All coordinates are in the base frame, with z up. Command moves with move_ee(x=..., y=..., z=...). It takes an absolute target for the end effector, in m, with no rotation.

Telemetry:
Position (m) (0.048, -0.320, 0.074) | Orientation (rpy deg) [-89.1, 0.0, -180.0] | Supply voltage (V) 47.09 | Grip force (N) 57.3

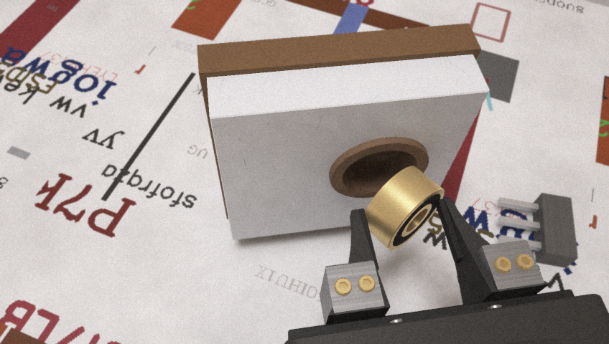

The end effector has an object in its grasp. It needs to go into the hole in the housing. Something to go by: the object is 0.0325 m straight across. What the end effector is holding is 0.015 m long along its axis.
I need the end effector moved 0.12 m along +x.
move_ee(x=0.168, y=-0.320, z=0.074)
